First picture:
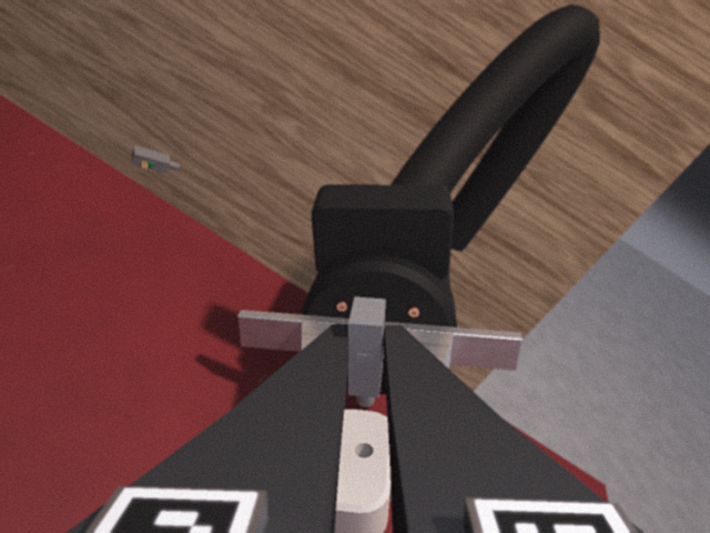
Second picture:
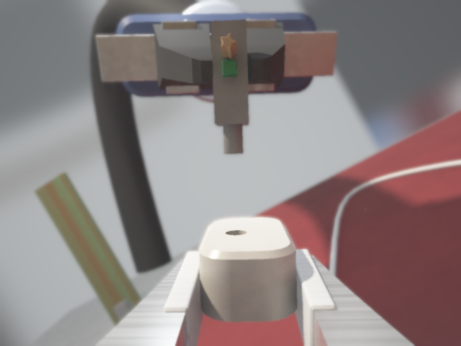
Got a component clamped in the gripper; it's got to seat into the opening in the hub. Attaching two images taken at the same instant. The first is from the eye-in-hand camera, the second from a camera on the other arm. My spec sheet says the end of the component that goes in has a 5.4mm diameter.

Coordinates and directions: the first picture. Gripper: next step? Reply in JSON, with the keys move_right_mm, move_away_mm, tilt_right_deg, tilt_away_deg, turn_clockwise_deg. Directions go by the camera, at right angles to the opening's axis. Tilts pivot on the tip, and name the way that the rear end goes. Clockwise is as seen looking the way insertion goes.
{"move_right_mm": 0.0, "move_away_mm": 0.0, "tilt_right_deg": 0, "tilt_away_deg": 0, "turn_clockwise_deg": 0}
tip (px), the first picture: [365, 400]
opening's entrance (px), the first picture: [364, 450]
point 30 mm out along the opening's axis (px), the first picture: [365, 380]
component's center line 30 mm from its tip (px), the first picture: [367, 320]
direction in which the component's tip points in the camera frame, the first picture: [-0.01, 0.86, 0.50]
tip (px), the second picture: [233, 153]
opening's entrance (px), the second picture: [236, 232]
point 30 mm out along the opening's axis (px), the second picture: [232, 124]
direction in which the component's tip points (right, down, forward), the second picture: [0.03, 1.00, 0.07]
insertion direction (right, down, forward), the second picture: [0.03, 1.00, 0.07]
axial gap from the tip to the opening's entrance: 22 mm
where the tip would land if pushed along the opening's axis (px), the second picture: [236, 232]
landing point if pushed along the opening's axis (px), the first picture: [364, 450]
